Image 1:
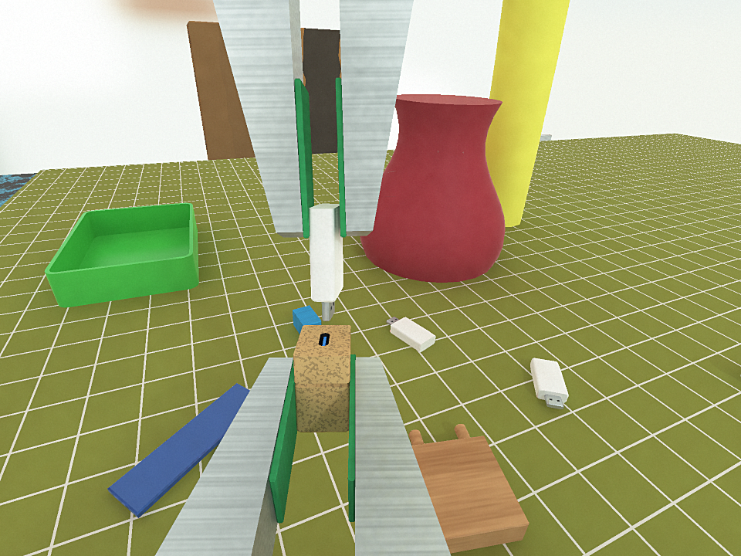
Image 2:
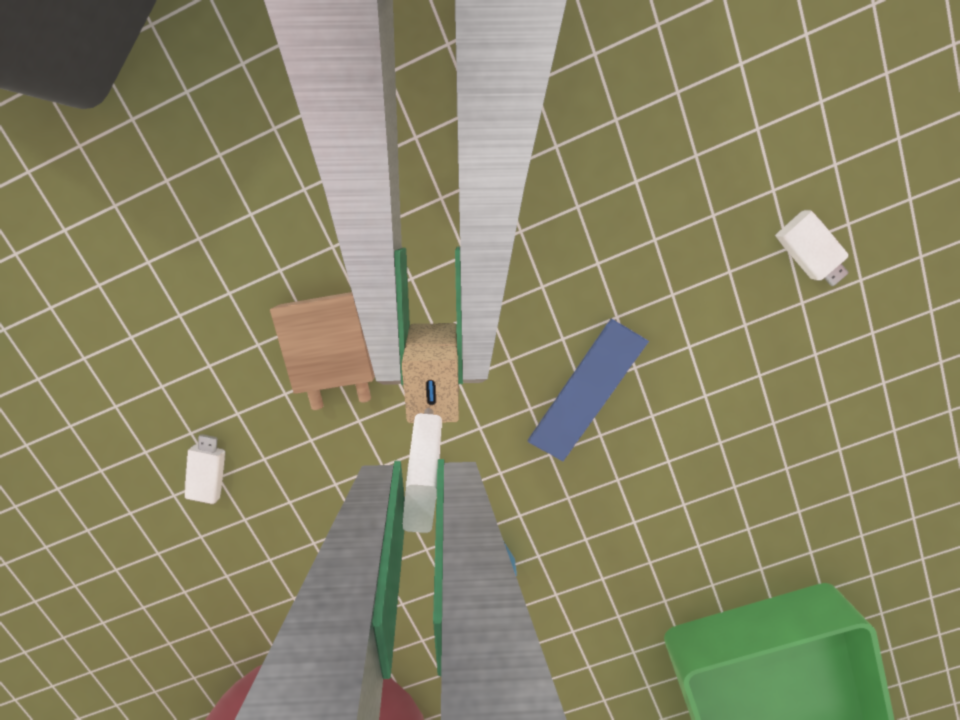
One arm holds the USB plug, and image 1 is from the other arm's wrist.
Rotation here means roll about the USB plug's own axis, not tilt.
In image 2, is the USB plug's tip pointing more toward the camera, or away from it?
away
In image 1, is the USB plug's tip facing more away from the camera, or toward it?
away
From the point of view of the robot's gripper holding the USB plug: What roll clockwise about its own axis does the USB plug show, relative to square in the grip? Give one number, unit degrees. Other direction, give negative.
8
